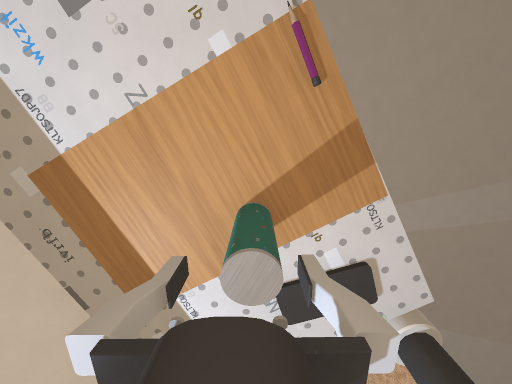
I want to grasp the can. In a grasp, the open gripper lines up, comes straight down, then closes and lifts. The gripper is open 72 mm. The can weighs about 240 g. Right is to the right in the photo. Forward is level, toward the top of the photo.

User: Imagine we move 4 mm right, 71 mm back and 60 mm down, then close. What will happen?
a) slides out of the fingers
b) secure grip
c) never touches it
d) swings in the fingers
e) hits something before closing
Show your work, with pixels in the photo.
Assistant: Open fingertips: (216, 290) and (286, 290)
Their height above the table: 102 mm
Way in: clear.
Between the pads: nothing. They close 4 mm to the side of it.
Answer: c

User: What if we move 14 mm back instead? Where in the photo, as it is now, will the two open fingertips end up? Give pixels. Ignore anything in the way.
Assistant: (190, 283) and (297, 282)

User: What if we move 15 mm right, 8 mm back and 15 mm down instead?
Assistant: (216, 262) and (313, 261)
